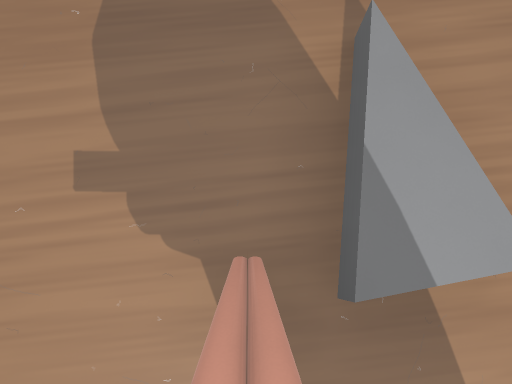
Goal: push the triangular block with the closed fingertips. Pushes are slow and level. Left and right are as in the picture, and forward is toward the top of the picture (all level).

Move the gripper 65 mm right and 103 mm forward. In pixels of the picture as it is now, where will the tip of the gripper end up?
(397, 30)

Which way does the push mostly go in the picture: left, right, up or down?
up

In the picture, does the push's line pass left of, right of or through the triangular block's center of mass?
Left of it

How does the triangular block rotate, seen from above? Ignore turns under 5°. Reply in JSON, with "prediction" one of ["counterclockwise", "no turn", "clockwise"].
{"prediction": "clockwise"}
